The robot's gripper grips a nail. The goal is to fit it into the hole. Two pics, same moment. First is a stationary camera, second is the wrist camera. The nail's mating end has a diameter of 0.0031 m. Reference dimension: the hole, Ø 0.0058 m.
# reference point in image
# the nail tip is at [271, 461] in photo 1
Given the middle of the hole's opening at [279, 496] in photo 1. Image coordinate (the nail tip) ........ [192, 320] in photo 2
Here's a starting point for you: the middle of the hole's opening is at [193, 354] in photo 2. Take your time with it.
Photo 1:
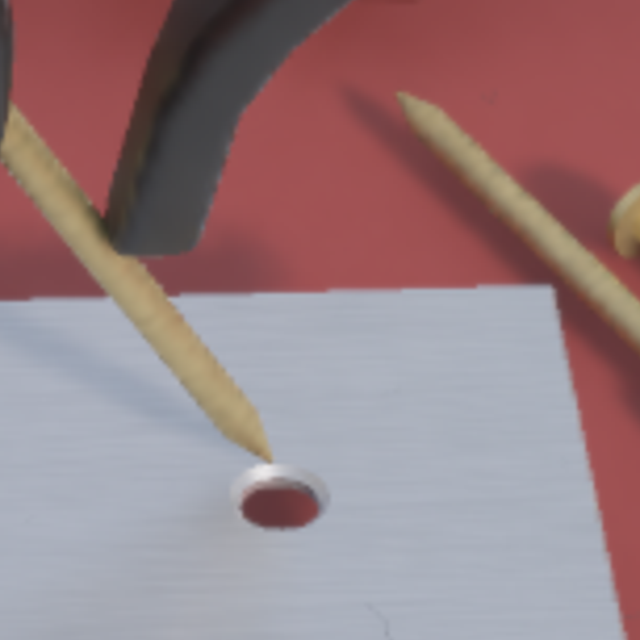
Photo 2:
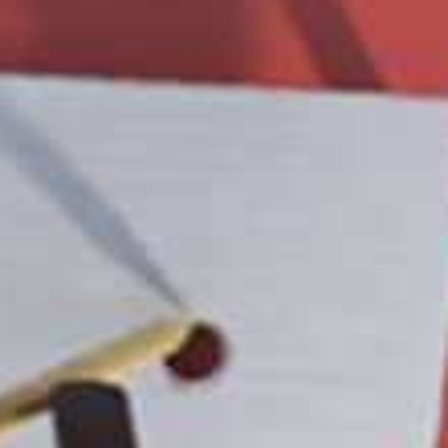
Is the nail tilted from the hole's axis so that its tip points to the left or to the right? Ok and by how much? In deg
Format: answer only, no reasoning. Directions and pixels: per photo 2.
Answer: 31 degrees right

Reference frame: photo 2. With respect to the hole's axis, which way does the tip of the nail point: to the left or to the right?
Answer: Right

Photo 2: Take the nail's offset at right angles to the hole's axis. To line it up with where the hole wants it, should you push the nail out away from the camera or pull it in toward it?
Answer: Push out

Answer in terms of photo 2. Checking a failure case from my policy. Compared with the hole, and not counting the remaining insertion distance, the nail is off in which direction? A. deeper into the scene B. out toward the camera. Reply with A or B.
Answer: B

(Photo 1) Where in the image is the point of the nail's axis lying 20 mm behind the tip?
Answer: [130, 286]

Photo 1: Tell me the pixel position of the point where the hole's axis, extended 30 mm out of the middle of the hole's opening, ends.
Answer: [296, 157]

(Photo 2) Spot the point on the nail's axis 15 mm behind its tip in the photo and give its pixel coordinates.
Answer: [104, 363]

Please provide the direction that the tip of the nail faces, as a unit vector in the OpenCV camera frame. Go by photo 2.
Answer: [0.52, -0.32, 0.79]

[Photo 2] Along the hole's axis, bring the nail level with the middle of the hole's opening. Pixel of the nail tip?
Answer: [192, 319]

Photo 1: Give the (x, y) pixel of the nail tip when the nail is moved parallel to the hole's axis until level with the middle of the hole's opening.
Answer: [271, 467]

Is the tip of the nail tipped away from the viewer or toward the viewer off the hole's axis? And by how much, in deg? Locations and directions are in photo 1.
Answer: 7 degrees away

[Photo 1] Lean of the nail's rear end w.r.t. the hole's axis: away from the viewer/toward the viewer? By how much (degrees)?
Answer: 7 degrees toward

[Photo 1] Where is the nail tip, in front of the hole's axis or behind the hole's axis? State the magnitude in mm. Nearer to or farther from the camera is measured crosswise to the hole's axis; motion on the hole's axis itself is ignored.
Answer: 3.2 mm behind

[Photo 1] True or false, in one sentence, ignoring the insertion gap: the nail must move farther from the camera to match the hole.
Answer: False, it must not move farther from the camera.
